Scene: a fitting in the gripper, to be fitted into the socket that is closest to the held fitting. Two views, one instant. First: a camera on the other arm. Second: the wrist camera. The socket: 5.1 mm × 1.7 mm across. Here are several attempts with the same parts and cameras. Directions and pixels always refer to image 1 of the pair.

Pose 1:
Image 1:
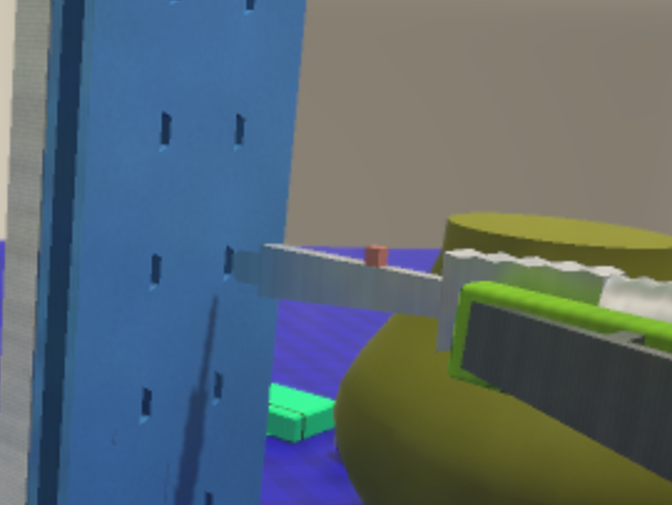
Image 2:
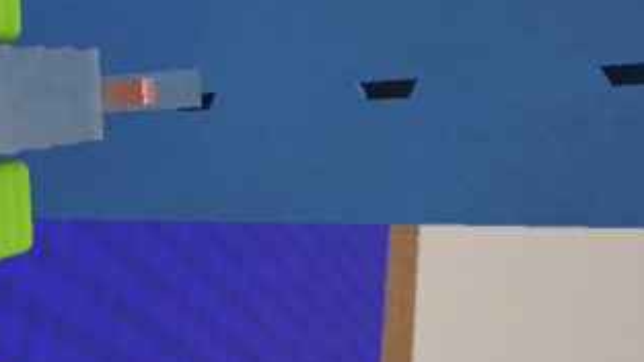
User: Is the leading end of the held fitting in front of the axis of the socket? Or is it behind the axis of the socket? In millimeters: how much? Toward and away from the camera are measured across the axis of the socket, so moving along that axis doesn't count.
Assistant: In front, 1 mm

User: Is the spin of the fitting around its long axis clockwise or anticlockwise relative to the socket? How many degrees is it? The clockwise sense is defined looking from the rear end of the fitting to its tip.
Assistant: 0°

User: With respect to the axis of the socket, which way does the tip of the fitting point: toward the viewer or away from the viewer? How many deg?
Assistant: Away, 1°

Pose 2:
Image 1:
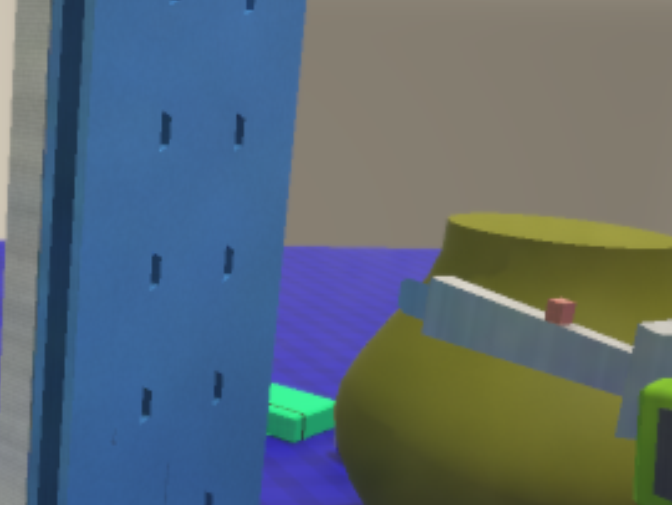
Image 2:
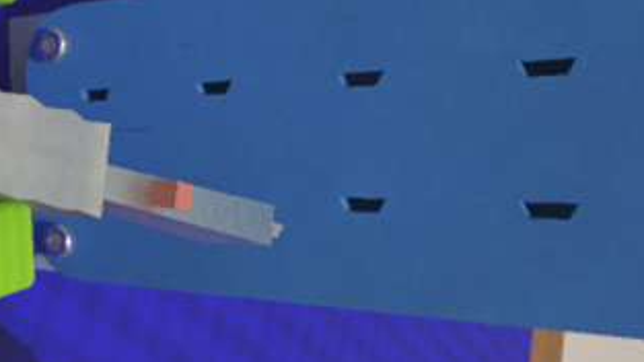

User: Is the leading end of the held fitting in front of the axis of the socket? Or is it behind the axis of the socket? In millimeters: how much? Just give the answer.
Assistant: 0 mm

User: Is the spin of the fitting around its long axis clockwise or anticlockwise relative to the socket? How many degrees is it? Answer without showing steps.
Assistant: 0°

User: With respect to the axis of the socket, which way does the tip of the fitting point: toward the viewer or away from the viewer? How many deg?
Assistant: Away, 12°

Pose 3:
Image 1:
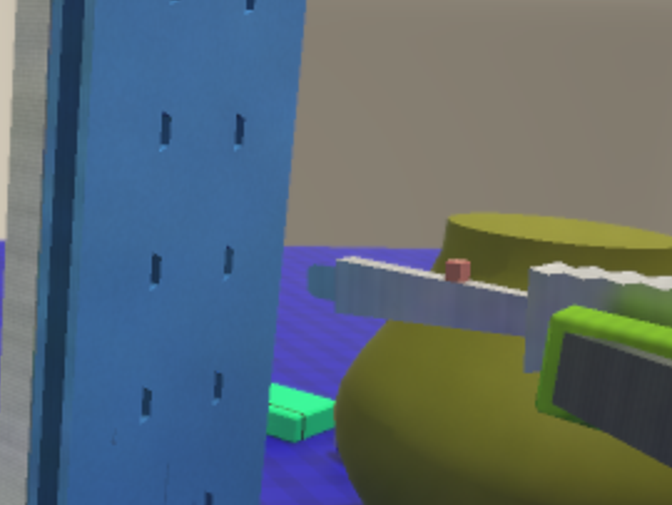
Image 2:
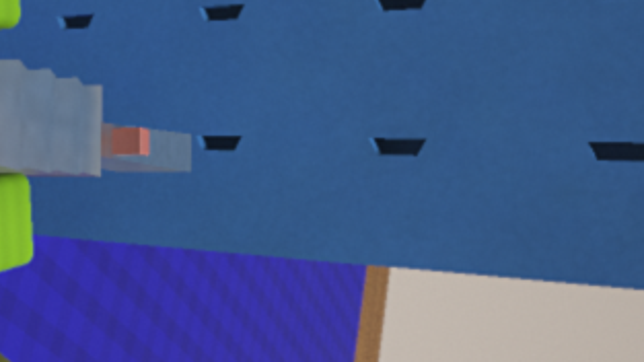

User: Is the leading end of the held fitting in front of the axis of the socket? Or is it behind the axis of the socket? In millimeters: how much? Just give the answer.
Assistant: Behind, 1 mm

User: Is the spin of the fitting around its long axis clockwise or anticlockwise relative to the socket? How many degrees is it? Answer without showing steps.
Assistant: Anticlockwise, 2°

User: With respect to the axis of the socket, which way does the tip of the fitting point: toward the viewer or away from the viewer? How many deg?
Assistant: Away, 5°

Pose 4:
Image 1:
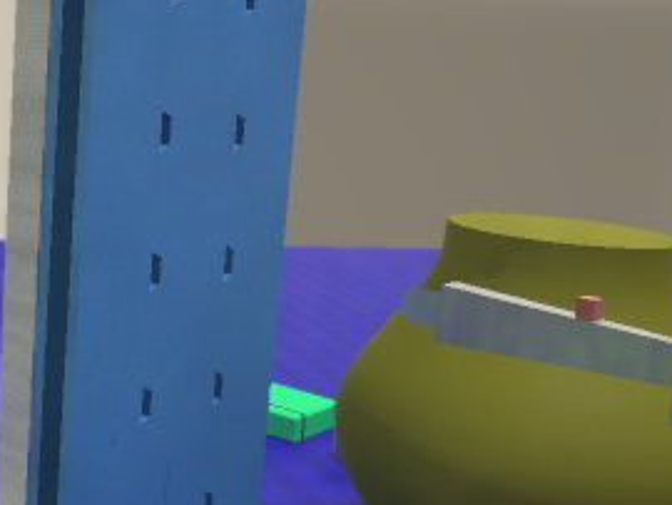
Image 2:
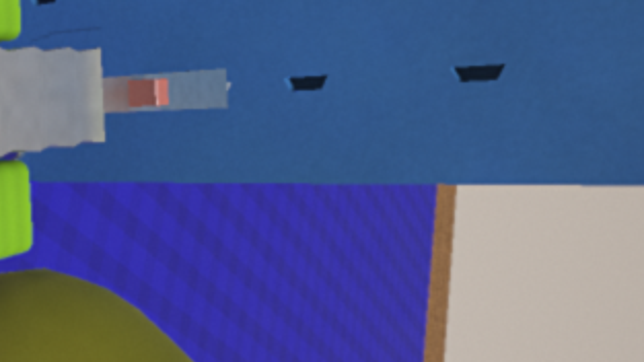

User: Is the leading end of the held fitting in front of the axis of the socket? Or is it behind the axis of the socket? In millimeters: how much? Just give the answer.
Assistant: 0 mm

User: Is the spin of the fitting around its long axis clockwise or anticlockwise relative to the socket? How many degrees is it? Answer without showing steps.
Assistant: 0°

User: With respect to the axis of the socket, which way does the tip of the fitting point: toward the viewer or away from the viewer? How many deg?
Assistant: 0°

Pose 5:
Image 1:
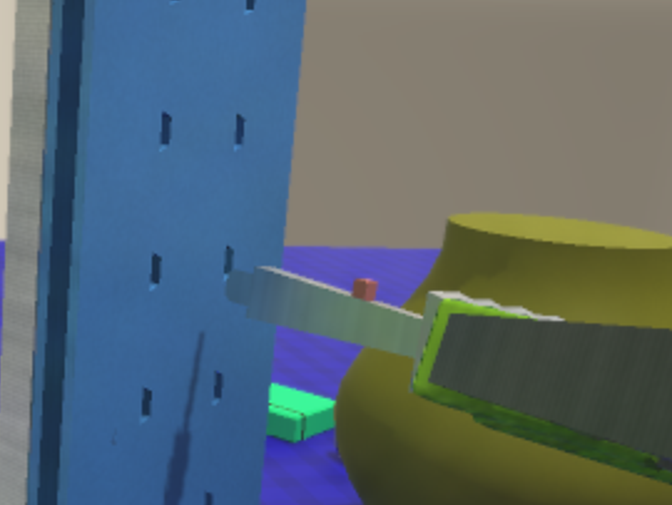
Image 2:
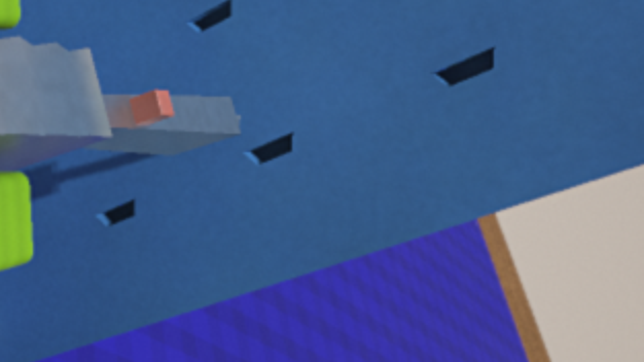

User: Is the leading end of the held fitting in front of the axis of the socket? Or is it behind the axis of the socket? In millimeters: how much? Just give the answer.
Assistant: In front, 3 mm

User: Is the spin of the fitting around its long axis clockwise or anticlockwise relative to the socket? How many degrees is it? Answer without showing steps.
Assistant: Clockwise, 6°

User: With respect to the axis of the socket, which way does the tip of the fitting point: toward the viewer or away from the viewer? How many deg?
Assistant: Away, 4°
